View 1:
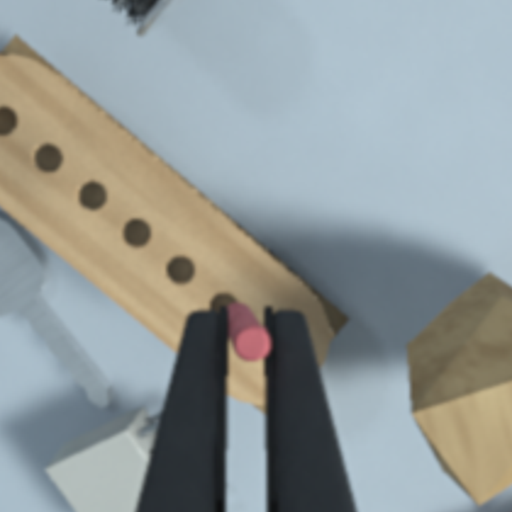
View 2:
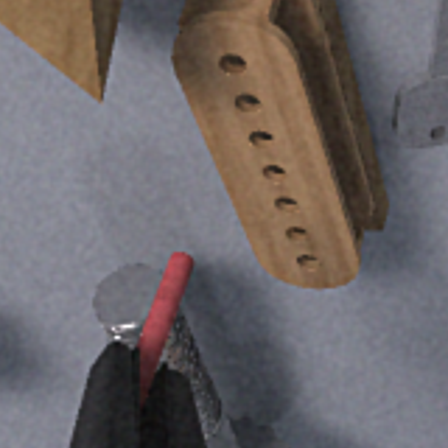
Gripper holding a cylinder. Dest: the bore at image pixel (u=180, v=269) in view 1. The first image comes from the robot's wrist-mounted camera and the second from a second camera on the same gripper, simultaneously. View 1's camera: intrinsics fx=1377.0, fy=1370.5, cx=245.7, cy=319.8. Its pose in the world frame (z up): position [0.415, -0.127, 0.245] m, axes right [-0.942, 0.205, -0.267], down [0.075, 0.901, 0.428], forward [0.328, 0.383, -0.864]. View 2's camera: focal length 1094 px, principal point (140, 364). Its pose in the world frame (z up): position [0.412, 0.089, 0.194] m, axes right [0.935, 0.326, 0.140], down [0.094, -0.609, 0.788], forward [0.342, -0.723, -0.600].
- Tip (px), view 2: (183, 257)

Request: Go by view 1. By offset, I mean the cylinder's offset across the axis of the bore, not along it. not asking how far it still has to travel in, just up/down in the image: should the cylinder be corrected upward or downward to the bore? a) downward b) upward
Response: b

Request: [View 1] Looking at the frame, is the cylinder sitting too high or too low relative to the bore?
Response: Too low
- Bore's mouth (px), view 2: (261, 140)
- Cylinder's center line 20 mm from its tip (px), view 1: (243, 328)
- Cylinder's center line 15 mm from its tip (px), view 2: (158, 324)
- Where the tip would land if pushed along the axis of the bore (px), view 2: (232, 103)

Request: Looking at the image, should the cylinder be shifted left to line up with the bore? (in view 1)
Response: Yes

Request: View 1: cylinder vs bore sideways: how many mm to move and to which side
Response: 10 mm, left

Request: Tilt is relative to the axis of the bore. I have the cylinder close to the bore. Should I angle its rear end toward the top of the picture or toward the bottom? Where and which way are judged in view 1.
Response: Bottom

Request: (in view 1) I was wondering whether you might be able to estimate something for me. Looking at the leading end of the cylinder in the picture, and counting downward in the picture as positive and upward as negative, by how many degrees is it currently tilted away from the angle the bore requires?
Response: +2°
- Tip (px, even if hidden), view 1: (237, 317)
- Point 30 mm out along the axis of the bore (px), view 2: (227, 255)
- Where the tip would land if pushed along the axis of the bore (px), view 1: (235, 294)
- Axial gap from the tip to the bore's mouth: 39 mm
